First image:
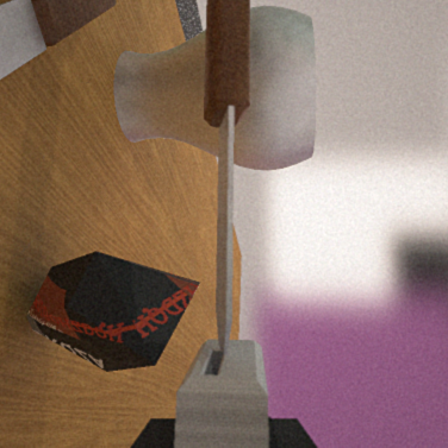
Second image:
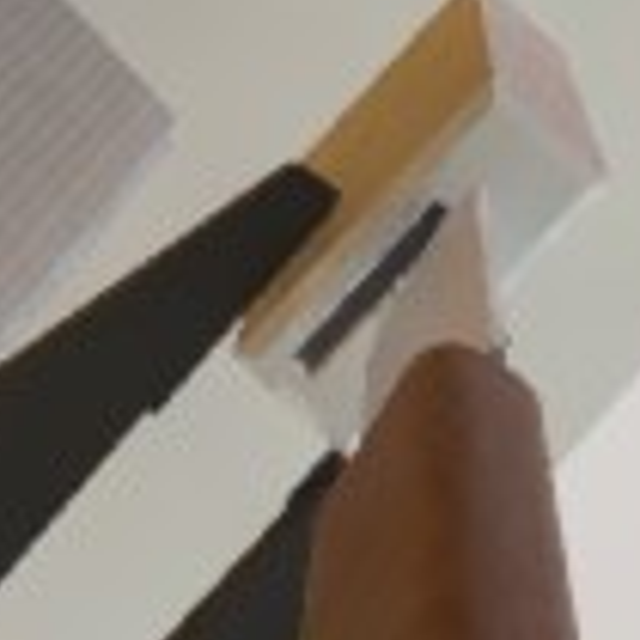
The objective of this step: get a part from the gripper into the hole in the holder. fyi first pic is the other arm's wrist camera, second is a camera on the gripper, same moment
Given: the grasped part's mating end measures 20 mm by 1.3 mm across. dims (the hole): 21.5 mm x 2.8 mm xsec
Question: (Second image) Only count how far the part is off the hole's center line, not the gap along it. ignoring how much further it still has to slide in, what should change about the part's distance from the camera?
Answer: make it farther
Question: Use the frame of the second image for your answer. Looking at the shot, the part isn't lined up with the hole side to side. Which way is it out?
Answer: Right
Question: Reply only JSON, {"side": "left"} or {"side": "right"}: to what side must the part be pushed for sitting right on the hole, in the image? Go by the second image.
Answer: {"side": "left"}
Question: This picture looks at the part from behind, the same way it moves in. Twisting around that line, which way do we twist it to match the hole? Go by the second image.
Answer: Clockwise.
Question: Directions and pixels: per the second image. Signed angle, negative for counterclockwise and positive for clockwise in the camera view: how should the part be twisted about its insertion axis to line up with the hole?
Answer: 11°
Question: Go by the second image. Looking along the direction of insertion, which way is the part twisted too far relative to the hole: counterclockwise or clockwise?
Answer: counterclockwise
